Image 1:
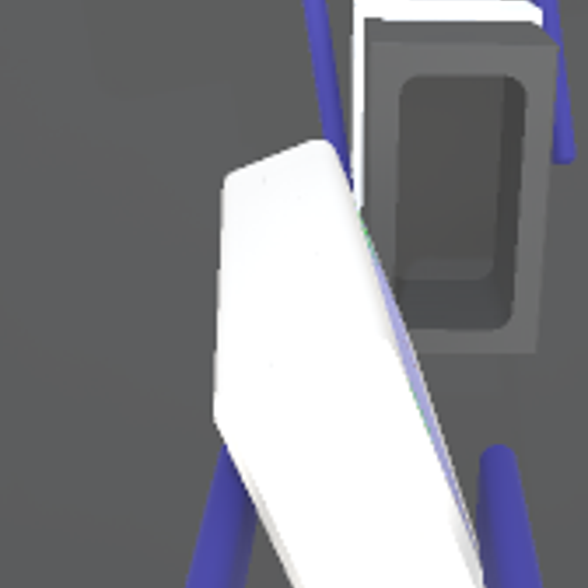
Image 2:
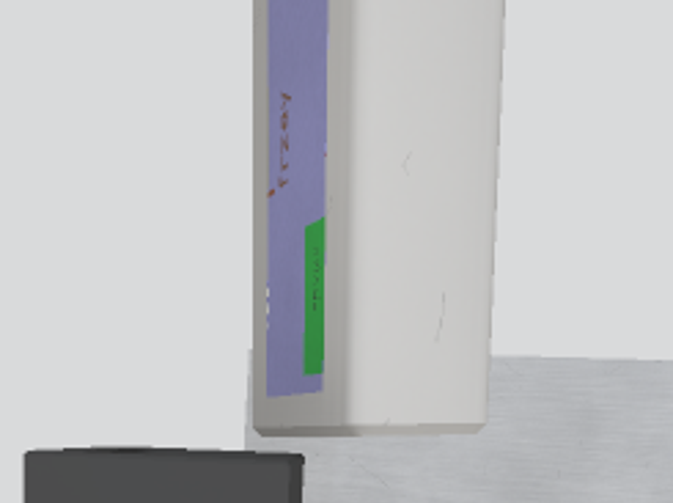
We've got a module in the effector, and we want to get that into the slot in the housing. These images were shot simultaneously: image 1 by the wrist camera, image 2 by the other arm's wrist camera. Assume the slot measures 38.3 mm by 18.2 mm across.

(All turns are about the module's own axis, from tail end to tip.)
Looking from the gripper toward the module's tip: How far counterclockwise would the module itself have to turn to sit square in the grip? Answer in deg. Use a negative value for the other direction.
-22

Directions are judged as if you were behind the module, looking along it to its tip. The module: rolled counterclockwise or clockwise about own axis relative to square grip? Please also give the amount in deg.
counterclockwise, 22°

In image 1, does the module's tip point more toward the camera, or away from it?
away

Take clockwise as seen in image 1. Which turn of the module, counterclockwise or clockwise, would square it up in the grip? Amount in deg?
clockwise, 22°

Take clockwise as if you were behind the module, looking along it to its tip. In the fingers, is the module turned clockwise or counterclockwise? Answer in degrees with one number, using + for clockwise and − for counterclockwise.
-22
